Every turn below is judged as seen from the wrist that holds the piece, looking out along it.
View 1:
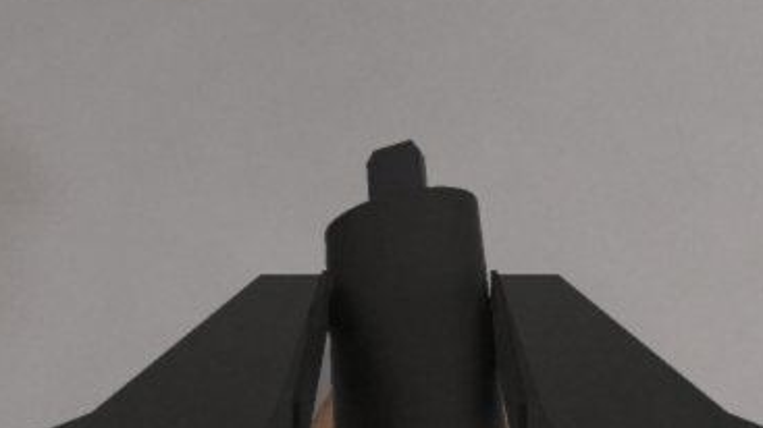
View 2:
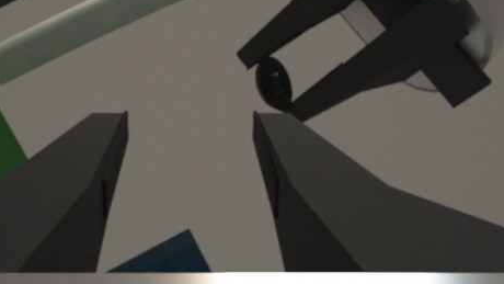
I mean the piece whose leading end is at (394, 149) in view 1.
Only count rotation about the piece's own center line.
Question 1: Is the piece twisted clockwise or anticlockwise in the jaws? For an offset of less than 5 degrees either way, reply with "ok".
Anticlockwise
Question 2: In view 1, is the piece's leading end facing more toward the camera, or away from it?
Away
